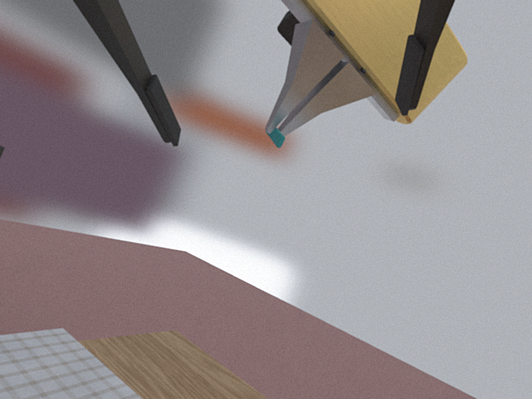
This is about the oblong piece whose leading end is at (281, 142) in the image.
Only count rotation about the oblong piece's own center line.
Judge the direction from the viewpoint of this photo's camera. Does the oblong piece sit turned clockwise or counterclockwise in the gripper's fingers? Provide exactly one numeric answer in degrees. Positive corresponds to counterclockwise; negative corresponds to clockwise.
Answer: 15

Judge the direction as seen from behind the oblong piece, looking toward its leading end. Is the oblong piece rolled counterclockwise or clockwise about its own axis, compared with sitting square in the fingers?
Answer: Clockwise

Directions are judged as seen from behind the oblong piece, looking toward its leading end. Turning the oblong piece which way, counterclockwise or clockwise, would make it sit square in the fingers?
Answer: Counterclockwise

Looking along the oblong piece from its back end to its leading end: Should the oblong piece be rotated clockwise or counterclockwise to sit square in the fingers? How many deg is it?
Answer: 15° counterclockwise
